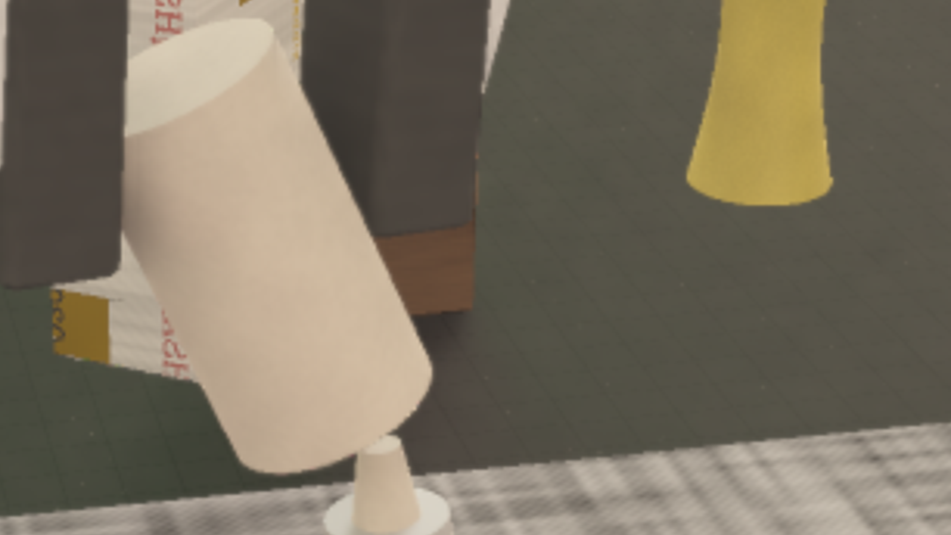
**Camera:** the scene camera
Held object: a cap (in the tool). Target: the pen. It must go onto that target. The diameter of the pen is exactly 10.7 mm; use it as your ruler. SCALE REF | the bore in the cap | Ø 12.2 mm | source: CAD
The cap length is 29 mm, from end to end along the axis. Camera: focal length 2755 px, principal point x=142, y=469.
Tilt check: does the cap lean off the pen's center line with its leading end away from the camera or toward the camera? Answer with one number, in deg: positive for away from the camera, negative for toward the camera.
2

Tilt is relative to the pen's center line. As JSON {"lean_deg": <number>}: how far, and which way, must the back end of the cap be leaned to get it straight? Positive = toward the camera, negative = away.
{"lean_deg": -2}

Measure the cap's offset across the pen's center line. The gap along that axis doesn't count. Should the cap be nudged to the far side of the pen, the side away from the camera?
Yes

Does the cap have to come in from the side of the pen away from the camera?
No

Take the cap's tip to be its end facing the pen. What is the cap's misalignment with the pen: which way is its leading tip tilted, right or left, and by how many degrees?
Right, 18 degrees

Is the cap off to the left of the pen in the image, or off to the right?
It's off to the left.

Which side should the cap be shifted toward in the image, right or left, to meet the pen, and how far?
Right, 3.1 mm

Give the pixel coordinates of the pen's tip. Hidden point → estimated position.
x=379, y=444

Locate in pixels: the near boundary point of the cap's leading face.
x=340, y=462

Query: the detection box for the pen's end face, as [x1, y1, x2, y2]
[358, 434, 400, 454]

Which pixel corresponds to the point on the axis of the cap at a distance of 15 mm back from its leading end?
x=251, y=243

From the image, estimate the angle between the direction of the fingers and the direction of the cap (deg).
28

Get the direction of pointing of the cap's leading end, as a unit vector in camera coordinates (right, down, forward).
[0.43, 0.79, 0.44]

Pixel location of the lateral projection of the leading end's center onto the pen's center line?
x=373, y=391

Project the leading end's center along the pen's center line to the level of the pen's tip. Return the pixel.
x=340, y=464
